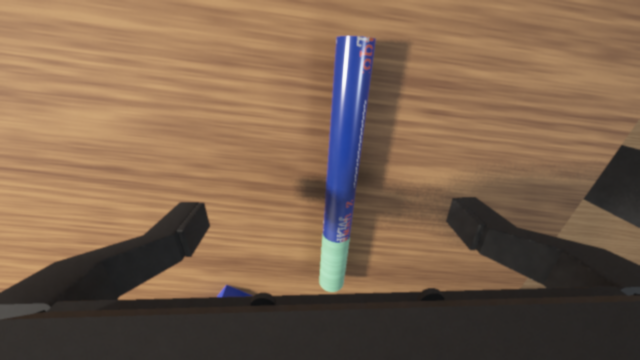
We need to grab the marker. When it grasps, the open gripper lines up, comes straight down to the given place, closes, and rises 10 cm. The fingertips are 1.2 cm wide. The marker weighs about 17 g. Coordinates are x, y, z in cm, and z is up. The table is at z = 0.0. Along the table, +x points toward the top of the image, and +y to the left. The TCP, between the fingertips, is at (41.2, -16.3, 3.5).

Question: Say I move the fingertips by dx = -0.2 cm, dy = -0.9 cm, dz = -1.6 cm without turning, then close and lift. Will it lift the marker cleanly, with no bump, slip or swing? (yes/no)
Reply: no

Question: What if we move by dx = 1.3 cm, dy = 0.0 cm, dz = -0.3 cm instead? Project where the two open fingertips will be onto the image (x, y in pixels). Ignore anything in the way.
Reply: (203, 183) and (452, 179)

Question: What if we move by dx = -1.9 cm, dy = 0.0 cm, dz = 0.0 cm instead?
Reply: (216, 249) and (438, 244)

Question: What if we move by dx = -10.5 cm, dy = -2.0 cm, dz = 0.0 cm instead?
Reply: (275, 354) and (439, 349)

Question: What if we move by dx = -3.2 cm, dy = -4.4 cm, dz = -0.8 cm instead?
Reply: (312, 254) and (507, 250)

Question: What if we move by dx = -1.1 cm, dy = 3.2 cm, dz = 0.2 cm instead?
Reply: (137, 239) and (372, 234)

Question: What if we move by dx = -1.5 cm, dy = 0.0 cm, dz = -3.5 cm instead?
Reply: (236, 201) and (413, 198)

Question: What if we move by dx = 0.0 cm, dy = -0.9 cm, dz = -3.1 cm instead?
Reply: (247, 180) and (435, 177)
